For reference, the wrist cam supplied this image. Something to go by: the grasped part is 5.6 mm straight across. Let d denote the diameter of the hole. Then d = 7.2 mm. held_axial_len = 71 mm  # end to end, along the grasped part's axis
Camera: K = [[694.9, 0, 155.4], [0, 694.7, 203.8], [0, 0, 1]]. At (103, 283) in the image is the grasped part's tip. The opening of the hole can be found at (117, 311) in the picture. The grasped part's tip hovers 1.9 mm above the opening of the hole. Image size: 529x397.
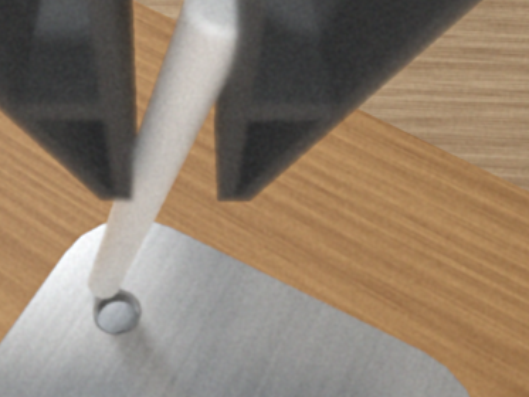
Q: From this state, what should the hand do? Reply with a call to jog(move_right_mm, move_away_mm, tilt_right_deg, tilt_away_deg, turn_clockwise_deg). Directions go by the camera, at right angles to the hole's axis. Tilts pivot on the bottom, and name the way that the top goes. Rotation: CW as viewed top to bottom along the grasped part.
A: jog(1.3, -4.8, -11, 10, 0)

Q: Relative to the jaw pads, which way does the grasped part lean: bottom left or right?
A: Left
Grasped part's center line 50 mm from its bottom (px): (164, 138)
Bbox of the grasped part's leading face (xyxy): [90, 270, 116, 296]
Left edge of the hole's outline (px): (95, 316)
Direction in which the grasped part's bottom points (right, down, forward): [-0.19, 0.40, 0.90]
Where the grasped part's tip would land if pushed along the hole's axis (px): (104, 287)
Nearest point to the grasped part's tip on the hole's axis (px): (116, 307)
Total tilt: 14 degrees
